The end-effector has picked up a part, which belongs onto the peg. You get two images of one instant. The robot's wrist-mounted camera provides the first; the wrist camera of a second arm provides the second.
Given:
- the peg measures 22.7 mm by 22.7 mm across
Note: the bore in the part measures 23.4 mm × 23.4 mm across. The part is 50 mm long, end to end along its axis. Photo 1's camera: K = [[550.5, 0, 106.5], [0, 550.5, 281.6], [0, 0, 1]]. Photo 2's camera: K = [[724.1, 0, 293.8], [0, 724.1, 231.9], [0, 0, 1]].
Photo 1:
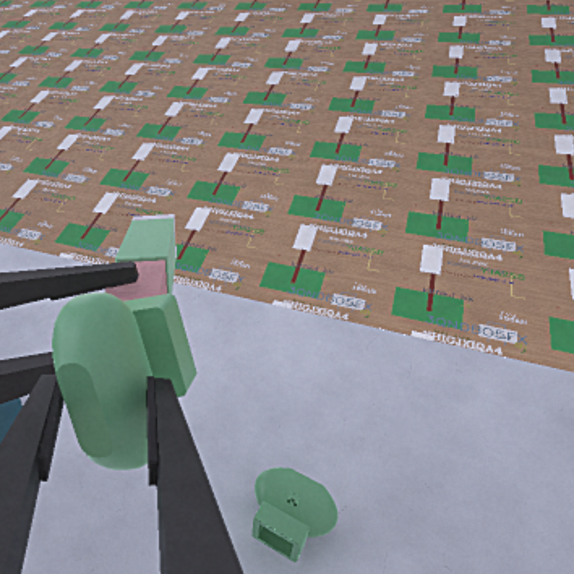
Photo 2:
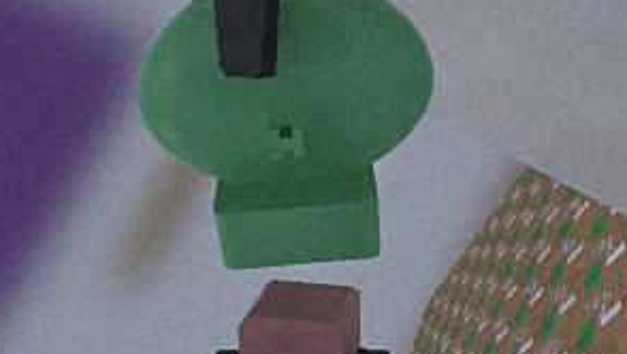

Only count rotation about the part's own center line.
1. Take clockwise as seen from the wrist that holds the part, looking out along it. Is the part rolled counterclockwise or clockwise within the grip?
counterclockwise
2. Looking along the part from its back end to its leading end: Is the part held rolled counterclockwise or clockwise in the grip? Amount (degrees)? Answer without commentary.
19 degrees counterclockwise
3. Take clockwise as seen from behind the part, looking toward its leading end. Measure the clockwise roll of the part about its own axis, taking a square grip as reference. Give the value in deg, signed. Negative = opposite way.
-19
